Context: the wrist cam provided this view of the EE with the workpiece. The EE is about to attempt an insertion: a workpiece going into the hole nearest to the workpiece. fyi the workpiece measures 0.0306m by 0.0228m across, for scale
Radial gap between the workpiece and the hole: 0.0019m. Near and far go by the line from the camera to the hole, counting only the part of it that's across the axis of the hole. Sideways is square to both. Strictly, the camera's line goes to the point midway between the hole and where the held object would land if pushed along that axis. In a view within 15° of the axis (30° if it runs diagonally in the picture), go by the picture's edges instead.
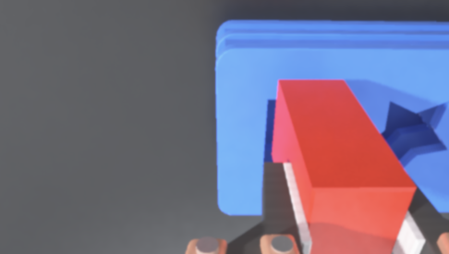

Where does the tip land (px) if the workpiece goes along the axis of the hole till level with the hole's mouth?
[301, 106]
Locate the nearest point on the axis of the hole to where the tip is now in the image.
[300, 150]
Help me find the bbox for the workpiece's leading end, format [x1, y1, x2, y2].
[273, 80, 341, 151]
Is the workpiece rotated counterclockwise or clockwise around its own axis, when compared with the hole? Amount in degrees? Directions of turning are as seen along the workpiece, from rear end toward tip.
0°
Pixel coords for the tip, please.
[305, 118]
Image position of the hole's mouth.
[296, 137]
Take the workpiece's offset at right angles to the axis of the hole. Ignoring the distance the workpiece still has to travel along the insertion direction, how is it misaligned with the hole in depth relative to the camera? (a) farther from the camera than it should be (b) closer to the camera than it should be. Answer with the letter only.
b
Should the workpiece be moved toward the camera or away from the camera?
away from the camera
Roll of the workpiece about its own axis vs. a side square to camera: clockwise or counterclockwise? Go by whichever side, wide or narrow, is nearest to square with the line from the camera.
clockwise
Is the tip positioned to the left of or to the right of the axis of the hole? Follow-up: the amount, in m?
right, 0.0055 m
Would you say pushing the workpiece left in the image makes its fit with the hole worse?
No
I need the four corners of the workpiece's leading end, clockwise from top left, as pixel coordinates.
[279, 80], [341, 80], [327, 151], [273, 151]
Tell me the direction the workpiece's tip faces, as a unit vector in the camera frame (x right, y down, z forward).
[-0.04, -0.59, 0.80]
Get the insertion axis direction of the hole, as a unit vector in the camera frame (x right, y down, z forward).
[-0.04, -0.60, 0.80]
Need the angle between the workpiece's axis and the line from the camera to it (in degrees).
30°
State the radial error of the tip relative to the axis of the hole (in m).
0.0141 m
